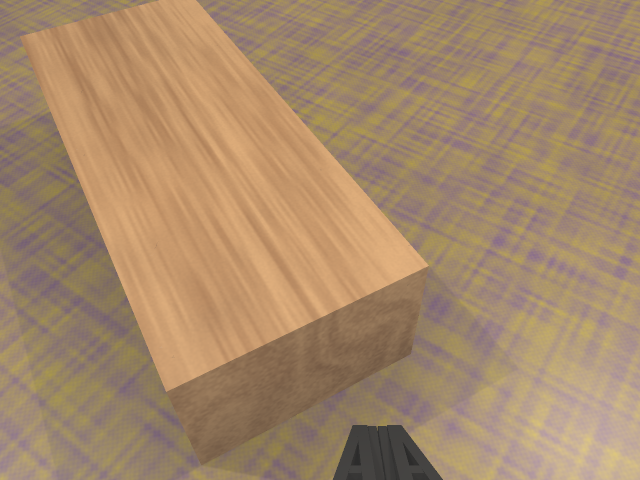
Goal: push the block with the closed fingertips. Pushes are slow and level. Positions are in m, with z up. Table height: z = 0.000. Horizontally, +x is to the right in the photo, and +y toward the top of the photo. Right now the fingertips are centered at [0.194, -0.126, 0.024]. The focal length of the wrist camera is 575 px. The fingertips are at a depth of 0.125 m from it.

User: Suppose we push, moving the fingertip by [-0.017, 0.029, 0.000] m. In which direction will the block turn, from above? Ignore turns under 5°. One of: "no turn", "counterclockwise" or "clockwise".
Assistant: no turn

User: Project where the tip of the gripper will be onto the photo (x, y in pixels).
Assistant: [303, 325]

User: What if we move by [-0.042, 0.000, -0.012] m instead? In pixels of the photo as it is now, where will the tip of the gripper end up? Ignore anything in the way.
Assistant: [194, 459]
